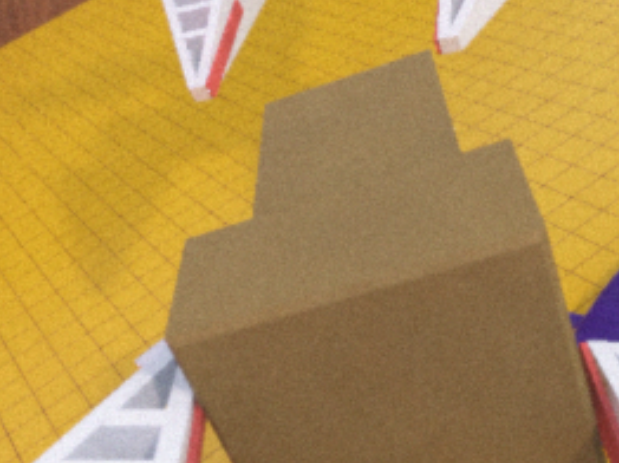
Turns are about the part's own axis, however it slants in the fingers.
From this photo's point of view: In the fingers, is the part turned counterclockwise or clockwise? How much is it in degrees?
20° counterclockwise

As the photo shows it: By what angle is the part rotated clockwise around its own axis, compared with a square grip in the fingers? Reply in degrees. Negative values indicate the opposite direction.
-20

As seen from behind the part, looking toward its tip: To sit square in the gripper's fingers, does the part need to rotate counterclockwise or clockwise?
Clockwise

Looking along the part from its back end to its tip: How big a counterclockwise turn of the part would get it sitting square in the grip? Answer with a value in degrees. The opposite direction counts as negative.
-20
